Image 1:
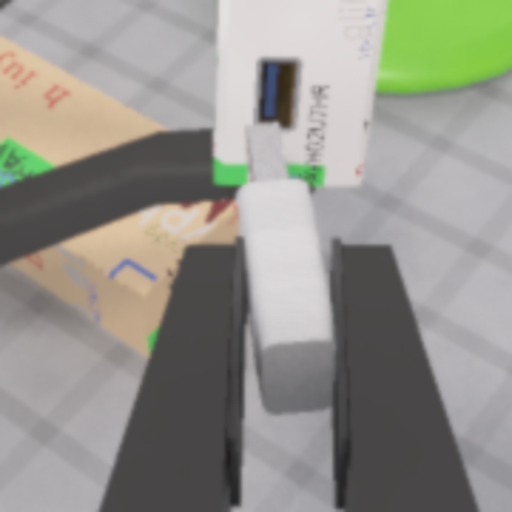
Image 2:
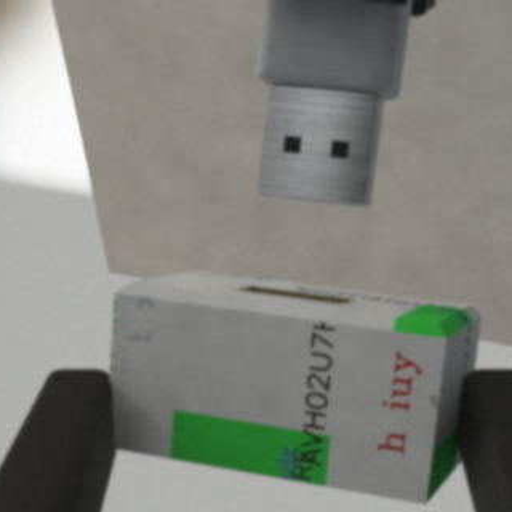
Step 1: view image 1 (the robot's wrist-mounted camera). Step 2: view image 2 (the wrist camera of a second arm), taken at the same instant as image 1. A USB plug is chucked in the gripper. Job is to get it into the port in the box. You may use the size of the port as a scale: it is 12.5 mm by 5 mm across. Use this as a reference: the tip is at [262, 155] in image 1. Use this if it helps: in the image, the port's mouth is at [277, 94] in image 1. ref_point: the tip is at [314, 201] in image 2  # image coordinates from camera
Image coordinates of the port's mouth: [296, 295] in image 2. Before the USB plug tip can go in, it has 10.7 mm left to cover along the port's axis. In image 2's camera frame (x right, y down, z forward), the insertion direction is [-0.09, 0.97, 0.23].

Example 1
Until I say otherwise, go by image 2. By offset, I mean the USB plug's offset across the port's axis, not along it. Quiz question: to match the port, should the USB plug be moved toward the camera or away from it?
Away from it

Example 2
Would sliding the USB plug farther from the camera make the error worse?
No

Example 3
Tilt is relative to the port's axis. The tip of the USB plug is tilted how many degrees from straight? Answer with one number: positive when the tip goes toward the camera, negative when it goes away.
+5°

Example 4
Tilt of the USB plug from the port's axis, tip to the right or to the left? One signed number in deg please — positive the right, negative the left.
-2

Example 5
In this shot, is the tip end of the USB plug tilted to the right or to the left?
It's tilted to the left.

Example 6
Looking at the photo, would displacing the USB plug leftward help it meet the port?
Yes

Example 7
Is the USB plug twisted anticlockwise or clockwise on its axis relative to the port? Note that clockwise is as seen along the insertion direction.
anticlockwise
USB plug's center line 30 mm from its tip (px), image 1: [290, 326]
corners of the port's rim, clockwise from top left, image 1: [261, 60], [297, 60], [292, 127], [257, 127]
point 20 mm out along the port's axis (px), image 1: [281, 193]
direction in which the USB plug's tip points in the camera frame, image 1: [-0.06, -0.71, 0.70]
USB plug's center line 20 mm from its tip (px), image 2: [337, 14]
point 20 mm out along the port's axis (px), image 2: [312, 115]
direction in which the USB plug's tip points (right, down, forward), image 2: [-0.12, 0.98, 0.15]
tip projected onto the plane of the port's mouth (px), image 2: [304, 298]
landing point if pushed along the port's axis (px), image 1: [261, 104]

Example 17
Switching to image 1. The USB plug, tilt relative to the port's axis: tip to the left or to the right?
left

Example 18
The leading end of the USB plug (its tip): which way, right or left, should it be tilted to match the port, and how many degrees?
Right, 5°

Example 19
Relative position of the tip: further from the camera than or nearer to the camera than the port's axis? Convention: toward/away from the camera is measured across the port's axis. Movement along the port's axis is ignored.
further

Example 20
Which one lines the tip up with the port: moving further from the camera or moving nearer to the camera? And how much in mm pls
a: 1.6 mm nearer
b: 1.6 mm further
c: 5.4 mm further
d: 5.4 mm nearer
a
